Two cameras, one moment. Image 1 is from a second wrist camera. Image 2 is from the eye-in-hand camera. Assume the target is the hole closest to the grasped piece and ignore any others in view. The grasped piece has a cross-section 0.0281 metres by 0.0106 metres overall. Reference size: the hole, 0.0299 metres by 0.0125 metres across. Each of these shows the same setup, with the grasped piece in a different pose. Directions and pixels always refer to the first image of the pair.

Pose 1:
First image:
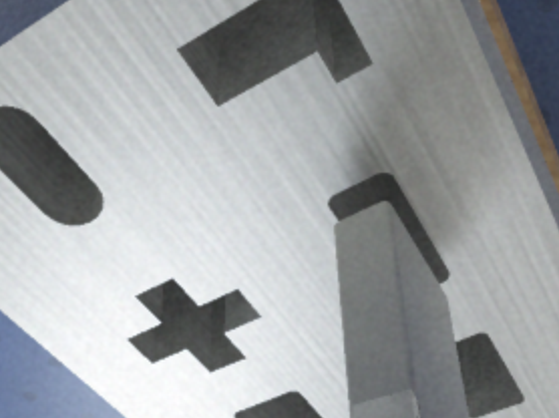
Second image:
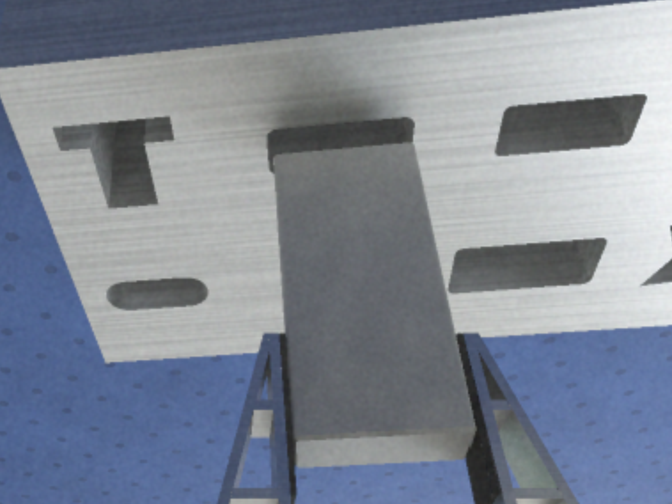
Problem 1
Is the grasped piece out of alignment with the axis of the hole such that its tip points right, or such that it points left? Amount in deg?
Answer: Right, 0.3 deg
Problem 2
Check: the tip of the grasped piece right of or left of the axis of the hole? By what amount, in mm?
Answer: Left, 0.3 mm
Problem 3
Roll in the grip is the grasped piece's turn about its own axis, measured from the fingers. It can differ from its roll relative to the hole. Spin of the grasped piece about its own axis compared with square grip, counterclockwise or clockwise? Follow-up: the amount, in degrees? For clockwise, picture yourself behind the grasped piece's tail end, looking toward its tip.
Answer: Counterclockwise, 6.8 deg
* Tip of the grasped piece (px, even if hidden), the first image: (392, 262)

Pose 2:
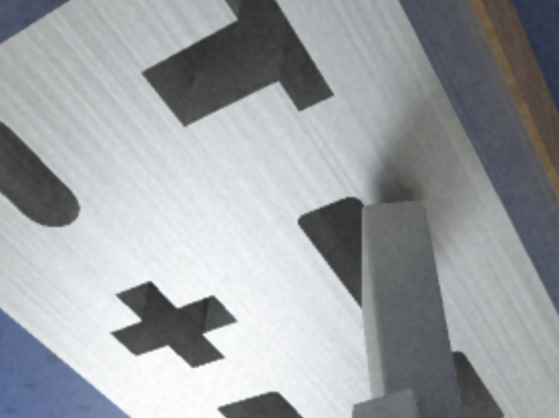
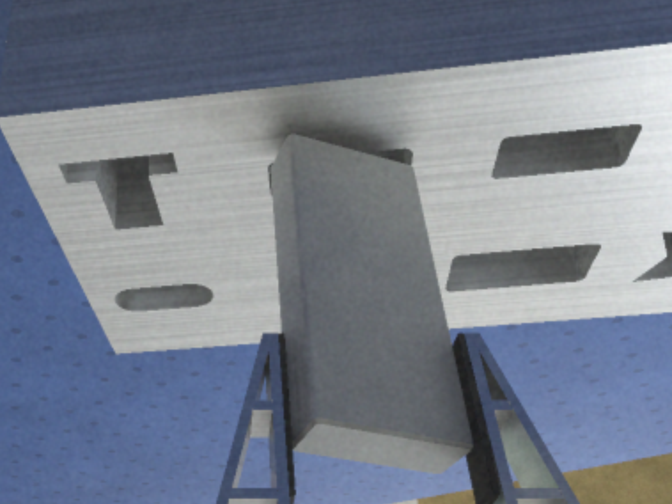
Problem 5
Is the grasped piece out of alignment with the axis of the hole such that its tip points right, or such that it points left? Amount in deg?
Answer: Left, 6.4 deg
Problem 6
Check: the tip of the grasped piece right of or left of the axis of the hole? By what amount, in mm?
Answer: Right, 5.2 mm
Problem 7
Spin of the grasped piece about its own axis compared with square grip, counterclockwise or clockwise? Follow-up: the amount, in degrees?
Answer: Clockwise, 18.4 deg
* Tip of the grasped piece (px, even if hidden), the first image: (391, 262)

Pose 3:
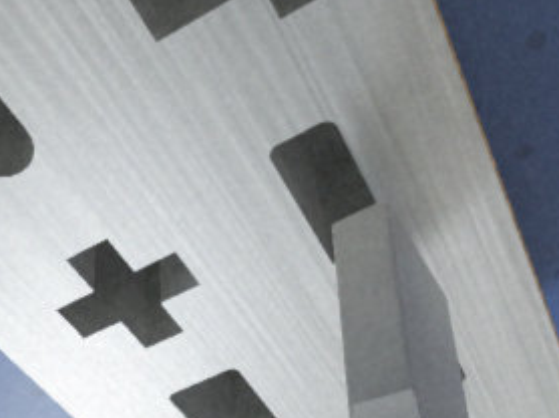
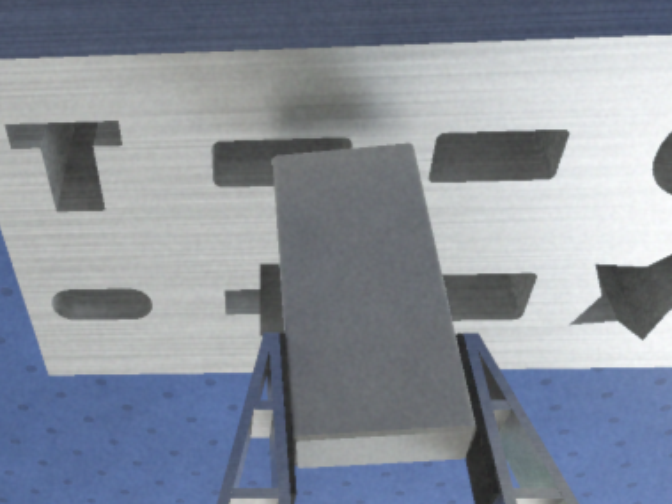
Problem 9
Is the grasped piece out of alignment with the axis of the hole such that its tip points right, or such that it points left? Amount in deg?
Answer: Right, 4.6 deg
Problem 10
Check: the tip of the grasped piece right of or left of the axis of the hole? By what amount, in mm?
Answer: Right, 7.1 mm
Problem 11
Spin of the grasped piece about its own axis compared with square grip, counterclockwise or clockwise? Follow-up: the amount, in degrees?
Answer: Counterclockwise, 7.2 deg
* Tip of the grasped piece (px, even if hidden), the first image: (391, 262)

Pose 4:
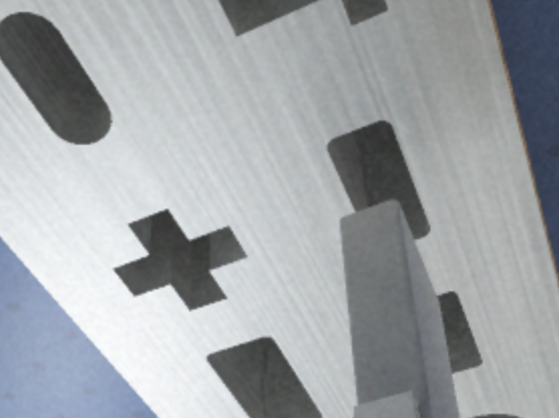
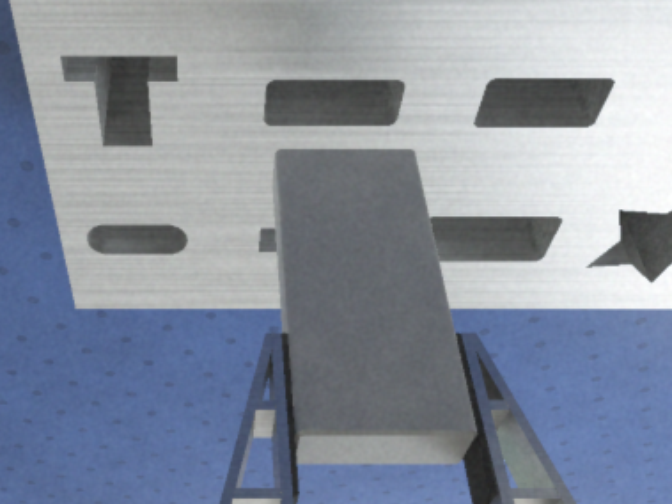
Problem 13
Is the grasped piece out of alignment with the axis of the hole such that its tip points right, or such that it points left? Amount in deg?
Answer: 0.0 deg
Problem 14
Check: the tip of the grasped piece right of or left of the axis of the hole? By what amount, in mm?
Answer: 0.0 mm
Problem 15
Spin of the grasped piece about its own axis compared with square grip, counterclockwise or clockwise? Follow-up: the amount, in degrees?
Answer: 0.0 deg
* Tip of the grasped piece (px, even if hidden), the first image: (391, 262)
